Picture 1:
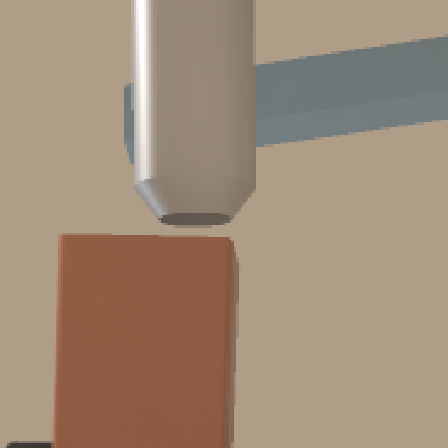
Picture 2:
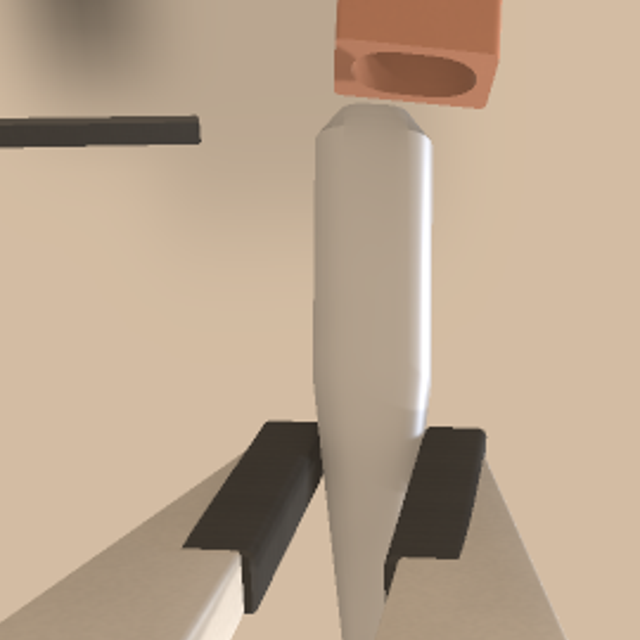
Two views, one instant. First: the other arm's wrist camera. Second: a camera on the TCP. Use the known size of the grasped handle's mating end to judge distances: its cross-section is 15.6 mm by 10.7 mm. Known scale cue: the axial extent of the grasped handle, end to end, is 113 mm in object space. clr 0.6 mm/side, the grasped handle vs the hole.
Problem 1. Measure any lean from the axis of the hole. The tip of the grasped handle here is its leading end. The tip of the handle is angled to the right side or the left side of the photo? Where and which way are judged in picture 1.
It is angled to the right side.
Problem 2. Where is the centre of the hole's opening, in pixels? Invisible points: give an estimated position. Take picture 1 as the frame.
x=152, y=251
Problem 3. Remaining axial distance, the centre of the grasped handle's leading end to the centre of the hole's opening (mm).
4.7 mm
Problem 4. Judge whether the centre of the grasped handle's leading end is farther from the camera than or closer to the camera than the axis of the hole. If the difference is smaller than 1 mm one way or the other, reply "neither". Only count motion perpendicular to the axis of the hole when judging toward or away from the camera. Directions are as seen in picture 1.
Farther
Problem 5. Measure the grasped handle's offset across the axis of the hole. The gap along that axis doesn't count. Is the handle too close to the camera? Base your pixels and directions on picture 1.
No.
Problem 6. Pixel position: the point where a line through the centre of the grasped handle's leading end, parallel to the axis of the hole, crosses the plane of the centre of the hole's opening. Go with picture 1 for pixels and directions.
x=193, y=257
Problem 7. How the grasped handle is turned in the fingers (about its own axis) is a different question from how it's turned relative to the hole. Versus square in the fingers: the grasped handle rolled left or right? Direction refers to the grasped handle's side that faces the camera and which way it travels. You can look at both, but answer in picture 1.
Left
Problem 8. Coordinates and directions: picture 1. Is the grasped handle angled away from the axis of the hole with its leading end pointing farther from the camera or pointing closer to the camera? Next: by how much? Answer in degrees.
0°
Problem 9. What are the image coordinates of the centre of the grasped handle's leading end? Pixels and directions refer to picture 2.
x=374, y=114
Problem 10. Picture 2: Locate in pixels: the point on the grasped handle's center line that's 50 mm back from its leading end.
x=371, y=485
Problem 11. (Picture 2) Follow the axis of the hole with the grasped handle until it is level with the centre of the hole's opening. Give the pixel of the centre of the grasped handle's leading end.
x=375, y=80
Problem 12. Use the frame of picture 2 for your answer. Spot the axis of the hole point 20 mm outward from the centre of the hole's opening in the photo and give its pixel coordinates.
x=406, y=222
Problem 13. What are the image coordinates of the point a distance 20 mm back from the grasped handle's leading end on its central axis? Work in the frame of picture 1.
x=193, y=61
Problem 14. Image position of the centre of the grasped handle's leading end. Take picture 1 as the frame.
x=195, y=219
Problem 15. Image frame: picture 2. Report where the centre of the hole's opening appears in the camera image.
x=414, y=75
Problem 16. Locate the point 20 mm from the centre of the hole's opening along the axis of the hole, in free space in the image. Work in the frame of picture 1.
x=158, y=90
